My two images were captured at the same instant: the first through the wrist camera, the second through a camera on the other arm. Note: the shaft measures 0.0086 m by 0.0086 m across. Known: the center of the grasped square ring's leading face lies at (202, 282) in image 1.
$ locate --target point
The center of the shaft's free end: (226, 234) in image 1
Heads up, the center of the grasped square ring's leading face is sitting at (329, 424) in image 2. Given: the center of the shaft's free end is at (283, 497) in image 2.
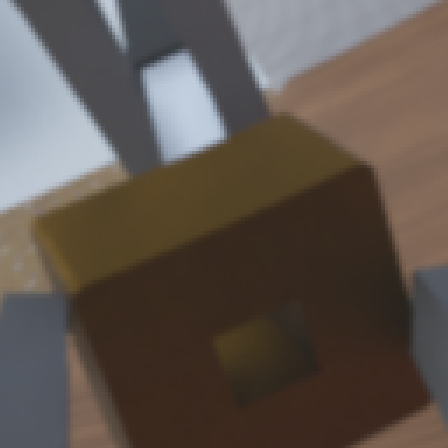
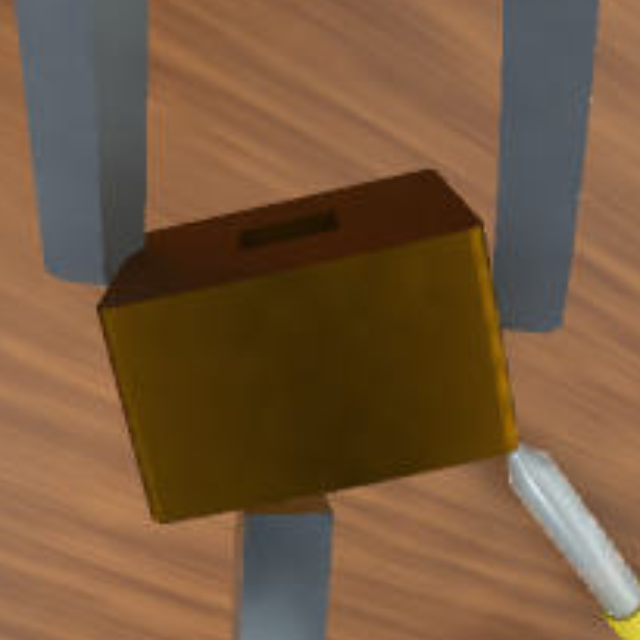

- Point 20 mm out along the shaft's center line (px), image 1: (254, 324)
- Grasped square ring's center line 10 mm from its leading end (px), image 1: (233, 317)
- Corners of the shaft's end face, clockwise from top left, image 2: (236, 483), (319, 481), (334, 512), (245, 515)
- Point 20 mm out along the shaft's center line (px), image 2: (290, 300)
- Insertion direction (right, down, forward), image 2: [0.00, 0.99, 0.11]
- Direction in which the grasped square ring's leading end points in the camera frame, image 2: [0.24, 0.96, 0.13]
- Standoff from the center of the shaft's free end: 7.5 mm
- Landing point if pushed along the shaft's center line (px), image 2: (325, 495)
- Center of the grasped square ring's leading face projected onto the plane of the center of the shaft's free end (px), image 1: (194, 250)

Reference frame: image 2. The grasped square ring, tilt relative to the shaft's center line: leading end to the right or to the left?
Right

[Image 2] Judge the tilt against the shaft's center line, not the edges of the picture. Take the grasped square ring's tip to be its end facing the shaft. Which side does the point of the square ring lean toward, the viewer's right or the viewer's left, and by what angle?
The viewer's right, 14°

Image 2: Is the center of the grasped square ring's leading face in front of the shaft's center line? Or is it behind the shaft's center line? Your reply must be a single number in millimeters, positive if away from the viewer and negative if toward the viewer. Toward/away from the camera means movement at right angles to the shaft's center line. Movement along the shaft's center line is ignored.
+1.0

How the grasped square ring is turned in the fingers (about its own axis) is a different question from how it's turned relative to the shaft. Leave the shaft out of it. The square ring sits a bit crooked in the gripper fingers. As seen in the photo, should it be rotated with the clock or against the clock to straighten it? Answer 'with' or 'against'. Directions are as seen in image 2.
with

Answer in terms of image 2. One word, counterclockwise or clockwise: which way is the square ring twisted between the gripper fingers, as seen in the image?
counterclockwise

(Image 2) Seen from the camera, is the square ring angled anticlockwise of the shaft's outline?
No

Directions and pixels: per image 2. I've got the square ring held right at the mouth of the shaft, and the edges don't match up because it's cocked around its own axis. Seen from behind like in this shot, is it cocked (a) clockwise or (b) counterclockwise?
a

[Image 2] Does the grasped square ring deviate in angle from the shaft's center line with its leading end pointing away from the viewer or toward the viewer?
Away

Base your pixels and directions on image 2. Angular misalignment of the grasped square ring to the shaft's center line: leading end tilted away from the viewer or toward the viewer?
Away

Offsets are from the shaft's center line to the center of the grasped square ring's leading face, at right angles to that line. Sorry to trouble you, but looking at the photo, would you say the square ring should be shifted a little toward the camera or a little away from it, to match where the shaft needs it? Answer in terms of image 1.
toward
